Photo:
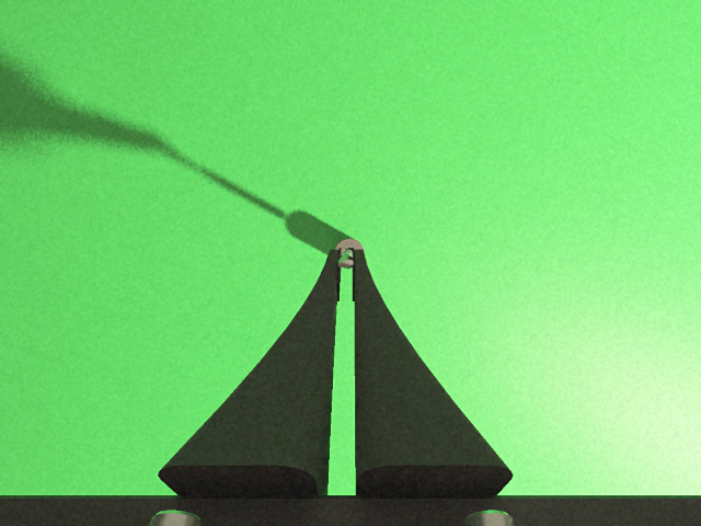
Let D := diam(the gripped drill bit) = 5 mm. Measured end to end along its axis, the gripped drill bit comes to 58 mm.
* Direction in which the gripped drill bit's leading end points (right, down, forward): [0.00, -0.10, 1.00]
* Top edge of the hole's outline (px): [349, 247]
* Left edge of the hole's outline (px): [343, 253]
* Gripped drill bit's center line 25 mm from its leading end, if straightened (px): [347, 256]
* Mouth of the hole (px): [349, 253]
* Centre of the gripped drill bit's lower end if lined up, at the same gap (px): [349, 254]
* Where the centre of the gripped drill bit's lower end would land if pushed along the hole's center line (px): [348, 253]

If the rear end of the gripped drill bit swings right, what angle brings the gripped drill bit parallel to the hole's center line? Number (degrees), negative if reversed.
0
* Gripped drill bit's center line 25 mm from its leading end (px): [347, 256]

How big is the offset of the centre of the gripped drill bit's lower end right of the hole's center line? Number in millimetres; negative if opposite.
-0.8
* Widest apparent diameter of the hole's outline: 12 px
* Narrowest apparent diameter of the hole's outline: 12 px
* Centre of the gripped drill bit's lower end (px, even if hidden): [347, 253]
